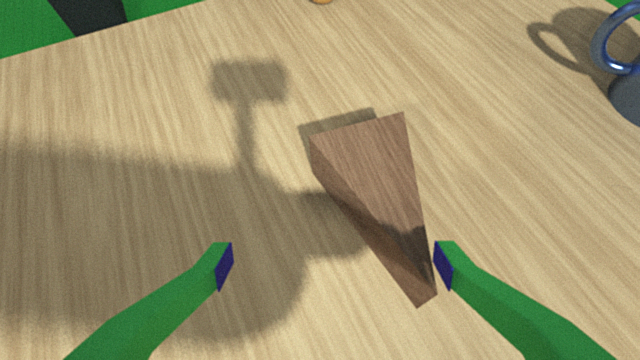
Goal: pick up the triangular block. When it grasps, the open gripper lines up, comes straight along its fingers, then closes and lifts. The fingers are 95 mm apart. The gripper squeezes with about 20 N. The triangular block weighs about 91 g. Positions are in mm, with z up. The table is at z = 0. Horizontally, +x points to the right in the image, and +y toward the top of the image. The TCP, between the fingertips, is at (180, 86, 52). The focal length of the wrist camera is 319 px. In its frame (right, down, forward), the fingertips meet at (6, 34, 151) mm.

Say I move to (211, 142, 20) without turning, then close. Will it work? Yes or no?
Yes
